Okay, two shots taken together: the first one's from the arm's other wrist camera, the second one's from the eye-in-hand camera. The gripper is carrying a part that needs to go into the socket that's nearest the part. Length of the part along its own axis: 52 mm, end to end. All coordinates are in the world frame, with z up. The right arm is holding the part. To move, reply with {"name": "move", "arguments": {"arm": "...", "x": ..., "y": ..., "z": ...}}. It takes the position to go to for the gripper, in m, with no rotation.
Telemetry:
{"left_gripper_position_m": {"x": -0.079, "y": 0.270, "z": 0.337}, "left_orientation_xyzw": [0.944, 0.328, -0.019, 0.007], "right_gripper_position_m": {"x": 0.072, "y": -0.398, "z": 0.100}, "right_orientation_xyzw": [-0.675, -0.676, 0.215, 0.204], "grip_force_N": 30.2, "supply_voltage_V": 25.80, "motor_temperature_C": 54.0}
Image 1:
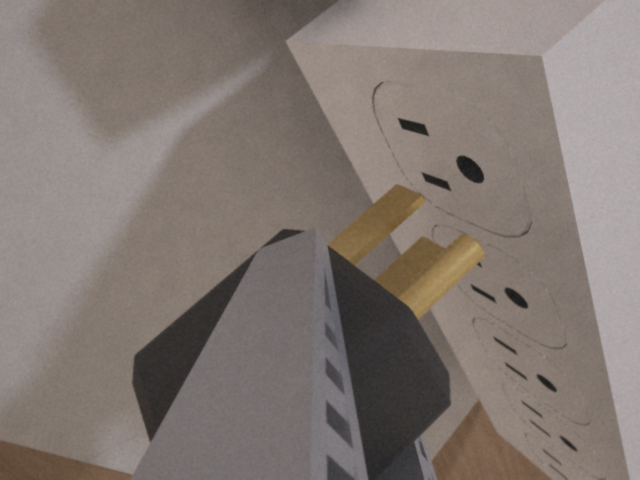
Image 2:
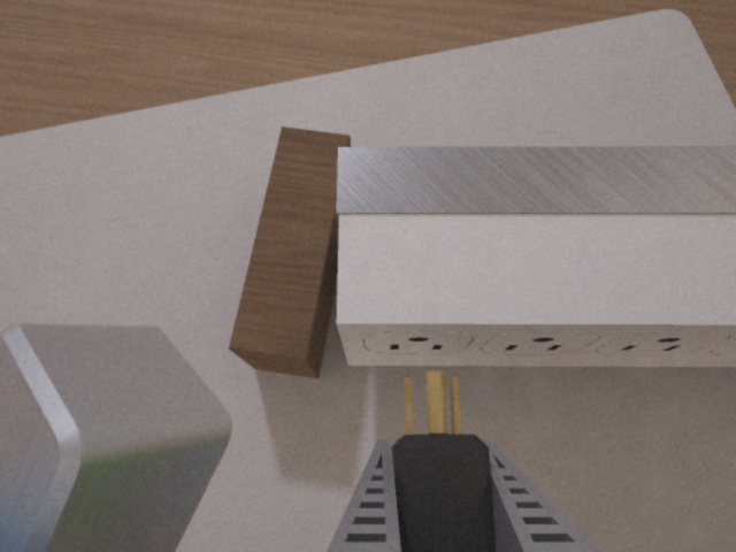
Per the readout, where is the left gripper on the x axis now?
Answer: -0.079 m
